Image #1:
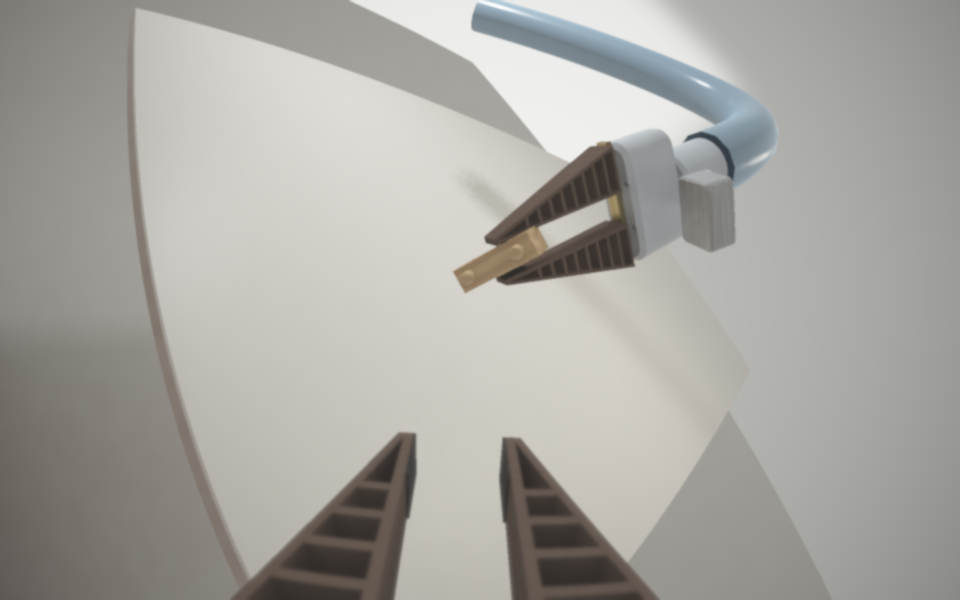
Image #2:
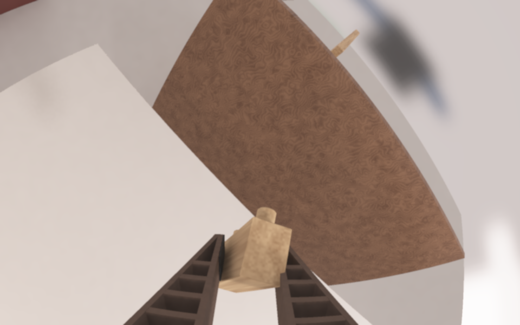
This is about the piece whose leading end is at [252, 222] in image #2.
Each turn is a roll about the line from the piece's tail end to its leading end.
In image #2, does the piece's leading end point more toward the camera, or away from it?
Away

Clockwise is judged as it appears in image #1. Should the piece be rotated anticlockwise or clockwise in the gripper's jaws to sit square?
Clockwise

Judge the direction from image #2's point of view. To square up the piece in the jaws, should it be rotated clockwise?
No

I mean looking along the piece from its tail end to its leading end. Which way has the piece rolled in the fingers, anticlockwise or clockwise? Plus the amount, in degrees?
18.8° clockwise

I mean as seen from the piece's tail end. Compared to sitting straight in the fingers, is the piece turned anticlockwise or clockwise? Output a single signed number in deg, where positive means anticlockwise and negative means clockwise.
-18.8
